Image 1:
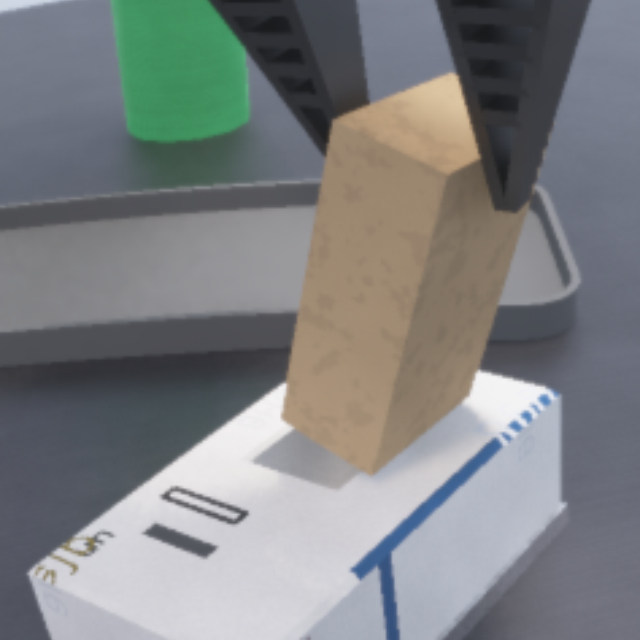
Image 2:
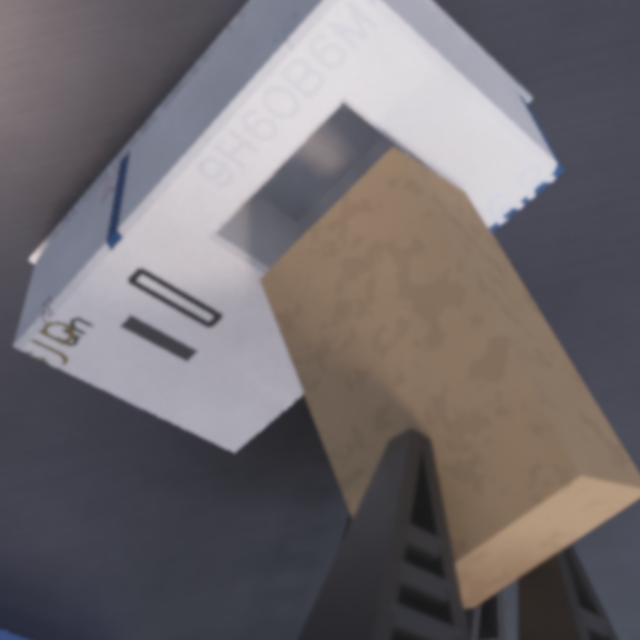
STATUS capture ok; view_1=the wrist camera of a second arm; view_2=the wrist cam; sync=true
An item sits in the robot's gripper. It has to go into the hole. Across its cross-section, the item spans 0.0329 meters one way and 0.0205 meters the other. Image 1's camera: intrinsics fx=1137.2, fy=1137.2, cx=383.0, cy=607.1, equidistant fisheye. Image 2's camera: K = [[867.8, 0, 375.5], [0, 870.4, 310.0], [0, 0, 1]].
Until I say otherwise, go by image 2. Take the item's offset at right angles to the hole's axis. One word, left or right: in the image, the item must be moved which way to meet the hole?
left
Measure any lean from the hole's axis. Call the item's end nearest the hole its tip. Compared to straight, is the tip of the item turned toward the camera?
Yes
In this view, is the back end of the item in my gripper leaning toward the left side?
No
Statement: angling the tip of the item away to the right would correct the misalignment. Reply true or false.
true
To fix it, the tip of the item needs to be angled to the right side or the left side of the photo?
It needs to be angled to the right side.
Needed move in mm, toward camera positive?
4 mm
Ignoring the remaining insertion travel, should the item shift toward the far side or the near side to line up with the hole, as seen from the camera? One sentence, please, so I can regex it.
It should shift toward the near side.
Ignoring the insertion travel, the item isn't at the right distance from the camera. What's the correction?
Bring it closer to the camera.
